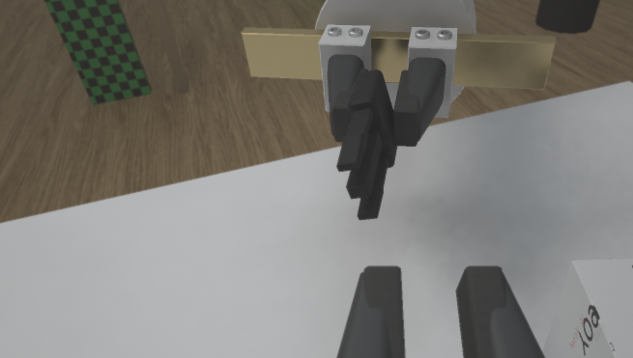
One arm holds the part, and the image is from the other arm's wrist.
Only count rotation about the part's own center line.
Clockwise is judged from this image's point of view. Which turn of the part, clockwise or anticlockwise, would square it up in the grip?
Clockwise

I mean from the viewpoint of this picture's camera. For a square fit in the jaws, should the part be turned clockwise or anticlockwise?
Clockwise

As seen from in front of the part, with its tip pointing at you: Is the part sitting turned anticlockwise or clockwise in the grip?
Anticlockwise
